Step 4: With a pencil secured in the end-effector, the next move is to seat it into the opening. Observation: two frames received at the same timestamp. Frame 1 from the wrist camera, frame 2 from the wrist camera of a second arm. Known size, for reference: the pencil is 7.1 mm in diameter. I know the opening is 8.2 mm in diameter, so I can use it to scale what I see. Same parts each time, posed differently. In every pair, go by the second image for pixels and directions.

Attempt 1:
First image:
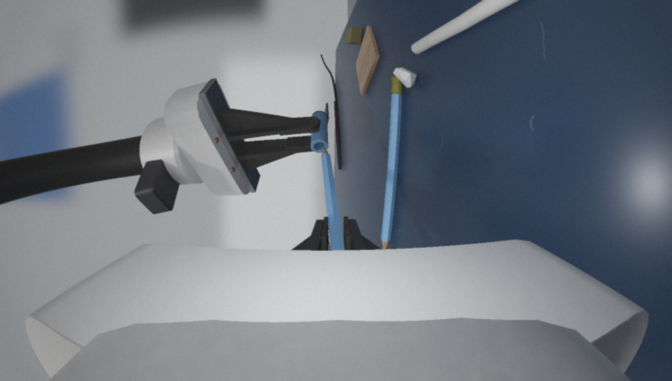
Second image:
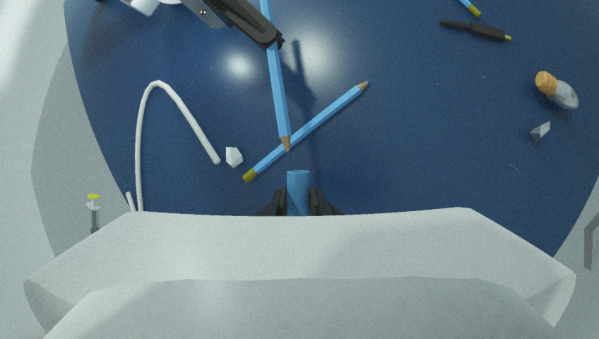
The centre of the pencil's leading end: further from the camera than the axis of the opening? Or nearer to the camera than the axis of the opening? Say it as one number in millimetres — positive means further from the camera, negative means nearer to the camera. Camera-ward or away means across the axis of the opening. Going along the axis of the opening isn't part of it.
+5

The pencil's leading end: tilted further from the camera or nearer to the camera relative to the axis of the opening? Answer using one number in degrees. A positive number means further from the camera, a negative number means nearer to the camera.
-4.5

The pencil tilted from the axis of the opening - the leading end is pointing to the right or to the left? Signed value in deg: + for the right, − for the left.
+9.0

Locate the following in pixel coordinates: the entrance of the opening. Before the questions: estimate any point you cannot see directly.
[298, 171]

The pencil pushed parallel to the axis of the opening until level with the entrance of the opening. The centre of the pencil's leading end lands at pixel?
[288, 170]

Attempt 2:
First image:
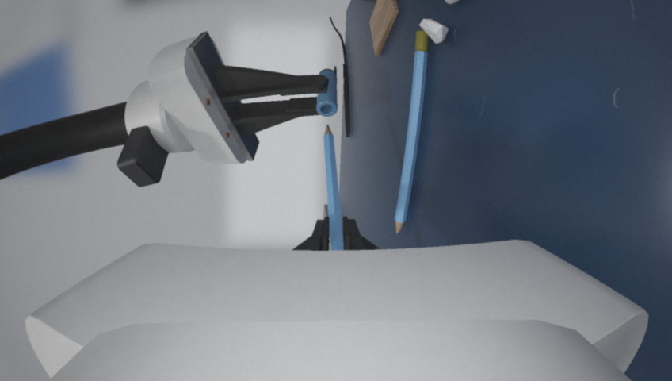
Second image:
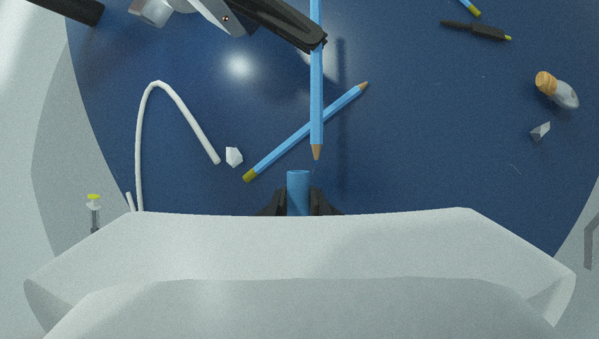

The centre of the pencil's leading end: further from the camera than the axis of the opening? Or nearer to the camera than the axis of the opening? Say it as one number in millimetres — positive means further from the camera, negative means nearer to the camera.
-1

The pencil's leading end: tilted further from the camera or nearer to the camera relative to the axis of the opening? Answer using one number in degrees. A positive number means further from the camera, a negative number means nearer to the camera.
-3.4

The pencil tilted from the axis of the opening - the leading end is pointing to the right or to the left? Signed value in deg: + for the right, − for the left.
-0.5

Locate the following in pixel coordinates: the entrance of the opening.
[298, 171]

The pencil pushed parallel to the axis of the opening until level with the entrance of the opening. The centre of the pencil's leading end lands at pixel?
[316, 171]

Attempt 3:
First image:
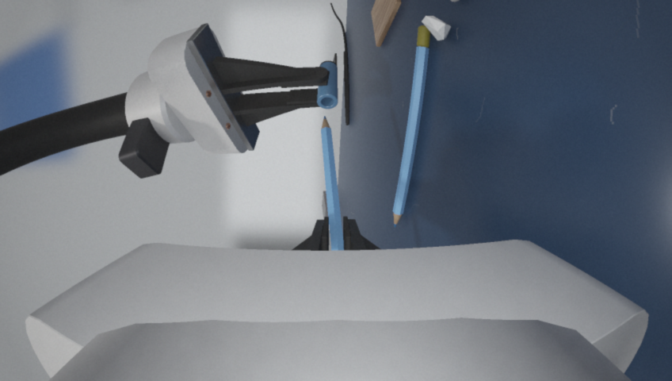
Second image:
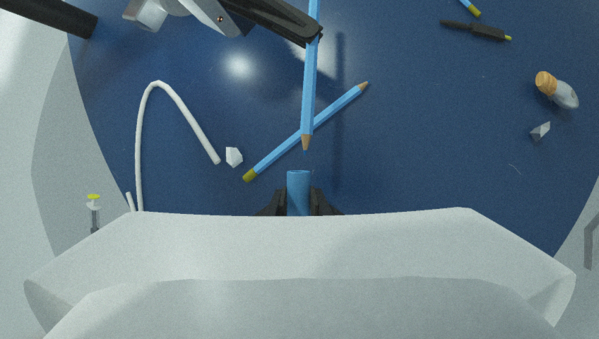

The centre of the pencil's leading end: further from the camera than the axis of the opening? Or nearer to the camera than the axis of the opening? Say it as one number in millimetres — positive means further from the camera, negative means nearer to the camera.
-2

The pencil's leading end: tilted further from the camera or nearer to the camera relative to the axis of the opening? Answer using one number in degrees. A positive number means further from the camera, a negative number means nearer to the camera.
-4.8

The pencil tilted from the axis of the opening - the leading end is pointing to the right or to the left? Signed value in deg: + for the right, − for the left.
-3.9

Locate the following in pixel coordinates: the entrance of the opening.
[298, 171]

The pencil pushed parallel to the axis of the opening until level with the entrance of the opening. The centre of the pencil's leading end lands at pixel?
[304, 171]

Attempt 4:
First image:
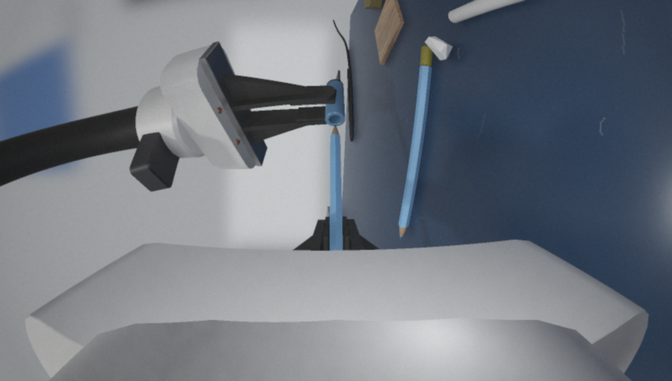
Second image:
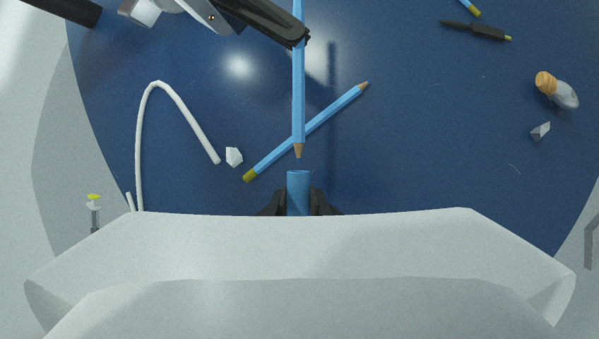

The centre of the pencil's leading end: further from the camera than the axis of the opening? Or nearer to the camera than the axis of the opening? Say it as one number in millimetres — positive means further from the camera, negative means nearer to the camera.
0

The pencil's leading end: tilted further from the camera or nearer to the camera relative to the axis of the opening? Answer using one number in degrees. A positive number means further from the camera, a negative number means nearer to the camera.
0.0

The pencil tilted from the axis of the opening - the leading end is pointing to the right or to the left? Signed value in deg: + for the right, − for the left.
0.0

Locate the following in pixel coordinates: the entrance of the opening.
[298, 171]

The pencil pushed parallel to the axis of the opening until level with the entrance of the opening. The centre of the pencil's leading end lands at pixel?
[298, 171]

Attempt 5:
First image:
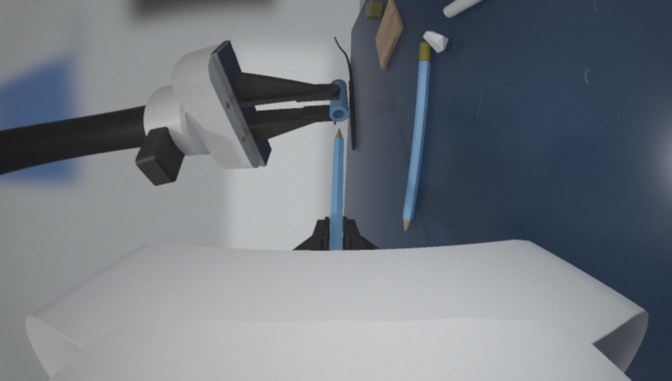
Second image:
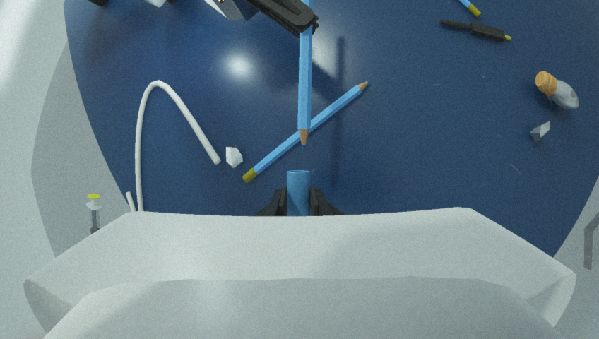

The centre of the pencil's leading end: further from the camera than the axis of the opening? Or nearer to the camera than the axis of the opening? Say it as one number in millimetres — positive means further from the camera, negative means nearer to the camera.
0

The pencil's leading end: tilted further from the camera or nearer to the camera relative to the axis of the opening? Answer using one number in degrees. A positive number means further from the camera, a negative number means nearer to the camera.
+2.2

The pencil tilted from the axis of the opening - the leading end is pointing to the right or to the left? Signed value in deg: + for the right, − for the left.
-1.4

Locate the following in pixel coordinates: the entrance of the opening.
[298, 171]

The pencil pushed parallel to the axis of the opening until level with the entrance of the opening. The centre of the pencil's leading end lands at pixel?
[303, 171]
